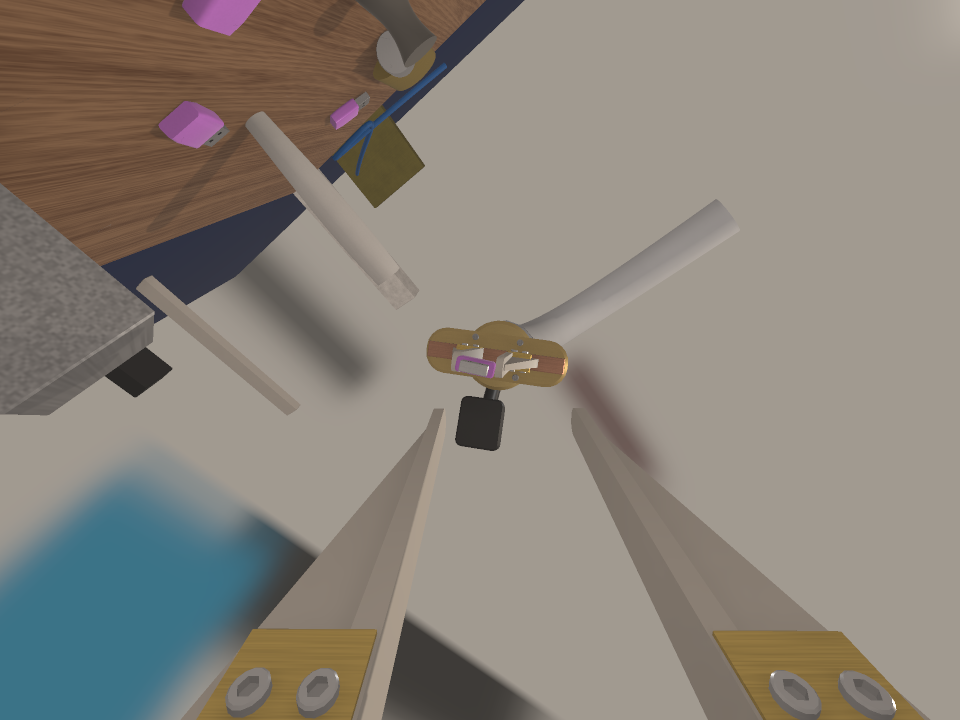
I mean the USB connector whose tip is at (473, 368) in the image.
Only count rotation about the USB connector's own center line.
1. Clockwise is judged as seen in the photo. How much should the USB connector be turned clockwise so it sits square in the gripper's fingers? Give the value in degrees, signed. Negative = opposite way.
-5
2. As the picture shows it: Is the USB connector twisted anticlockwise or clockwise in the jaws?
Clockwise
